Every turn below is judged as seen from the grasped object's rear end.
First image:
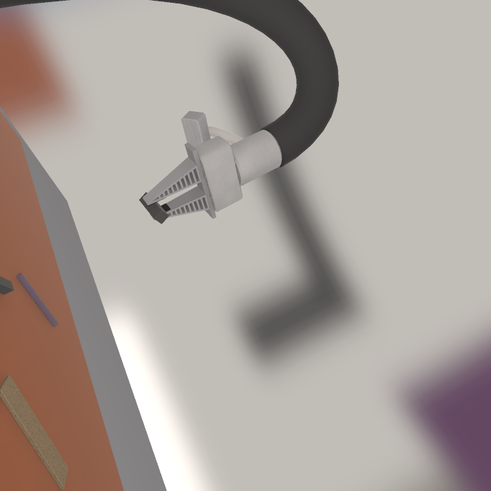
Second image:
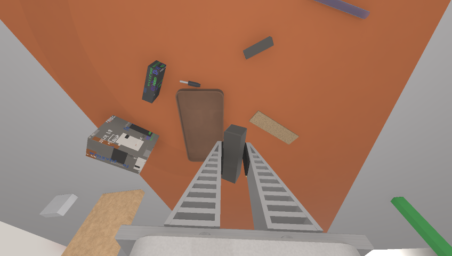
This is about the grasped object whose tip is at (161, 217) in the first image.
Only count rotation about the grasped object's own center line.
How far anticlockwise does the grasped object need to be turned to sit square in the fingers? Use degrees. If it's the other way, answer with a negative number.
+25
